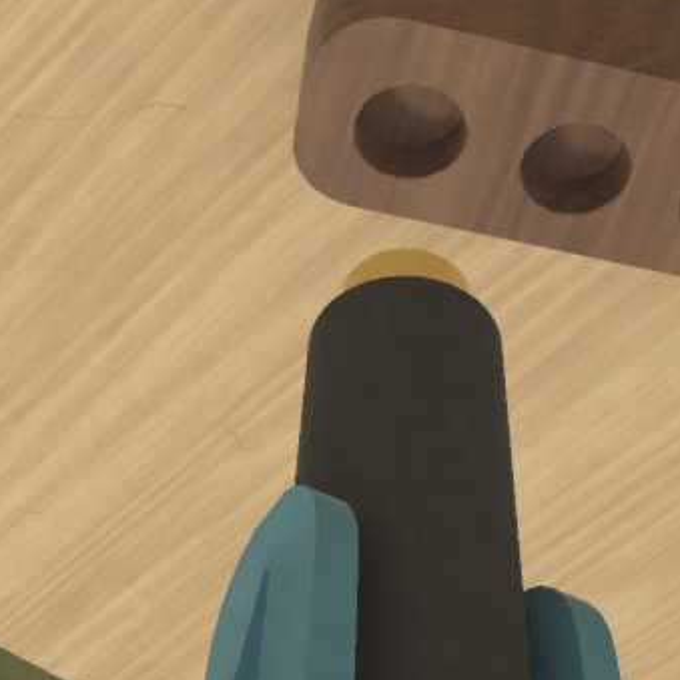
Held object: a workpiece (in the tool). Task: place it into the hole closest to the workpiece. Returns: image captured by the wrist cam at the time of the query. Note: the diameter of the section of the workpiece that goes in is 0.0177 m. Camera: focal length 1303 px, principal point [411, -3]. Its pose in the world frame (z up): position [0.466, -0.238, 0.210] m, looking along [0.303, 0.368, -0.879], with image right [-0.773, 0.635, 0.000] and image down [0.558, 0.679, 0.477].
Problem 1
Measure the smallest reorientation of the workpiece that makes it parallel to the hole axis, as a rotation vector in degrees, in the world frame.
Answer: [0, 0, 0]
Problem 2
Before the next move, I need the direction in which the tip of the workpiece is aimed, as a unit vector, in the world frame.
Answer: [0.00, 0.00, -1.00]
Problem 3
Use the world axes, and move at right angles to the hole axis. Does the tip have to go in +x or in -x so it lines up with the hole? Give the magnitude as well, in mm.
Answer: 2 mm +x
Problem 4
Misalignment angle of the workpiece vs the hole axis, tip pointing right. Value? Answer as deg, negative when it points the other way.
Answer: 0
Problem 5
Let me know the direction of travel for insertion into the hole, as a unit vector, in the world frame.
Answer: [0.00, 0.00, -1.00]
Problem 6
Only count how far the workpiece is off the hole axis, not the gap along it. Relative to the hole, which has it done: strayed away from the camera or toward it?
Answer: toward
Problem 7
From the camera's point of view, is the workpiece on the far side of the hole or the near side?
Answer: The near side
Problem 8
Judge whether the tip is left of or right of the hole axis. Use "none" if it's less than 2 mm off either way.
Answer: none
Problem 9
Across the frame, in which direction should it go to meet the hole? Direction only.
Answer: right
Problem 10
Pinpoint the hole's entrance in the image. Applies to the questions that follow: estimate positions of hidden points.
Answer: [410, 133]
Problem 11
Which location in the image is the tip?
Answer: [405, 298]
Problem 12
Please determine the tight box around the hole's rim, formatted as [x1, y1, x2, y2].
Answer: [354, 85, 466, 178]
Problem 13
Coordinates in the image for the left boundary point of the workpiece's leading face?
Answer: [341, 298]
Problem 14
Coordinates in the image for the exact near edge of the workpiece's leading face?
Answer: [405, 248]
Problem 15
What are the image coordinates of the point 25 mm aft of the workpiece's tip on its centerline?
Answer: [404, 447]
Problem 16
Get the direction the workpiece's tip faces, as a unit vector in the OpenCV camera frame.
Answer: [0.00, -0.48, 0.88]
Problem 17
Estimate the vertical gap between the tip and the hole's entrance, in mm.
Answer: 45
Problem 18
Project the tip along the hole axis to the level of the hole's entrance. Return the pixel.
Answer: [406, 109]
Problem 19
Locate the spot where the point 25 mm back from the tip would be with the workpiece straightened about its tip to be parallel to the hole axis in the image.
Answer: [404, 447]
